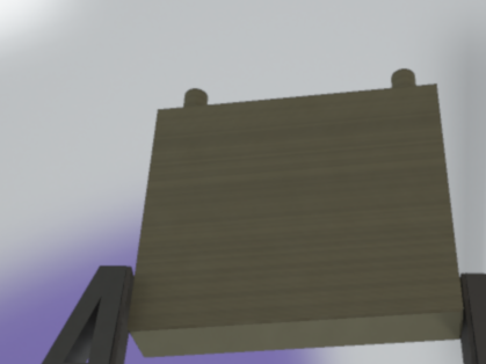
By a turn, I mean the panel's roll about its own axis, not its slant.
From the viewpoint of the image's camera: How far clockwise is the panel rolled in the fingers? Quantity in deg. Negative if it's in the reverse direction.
-8
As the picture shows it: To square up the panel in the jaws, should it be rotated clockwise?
Yes
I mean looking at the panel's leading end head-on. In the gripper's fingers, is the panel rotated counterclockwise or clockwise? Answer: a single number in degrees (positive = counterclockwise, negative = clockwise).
-8
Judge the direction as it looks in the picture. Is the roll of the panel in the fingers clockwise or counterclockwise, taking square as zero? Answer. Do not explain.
Counterclockwise
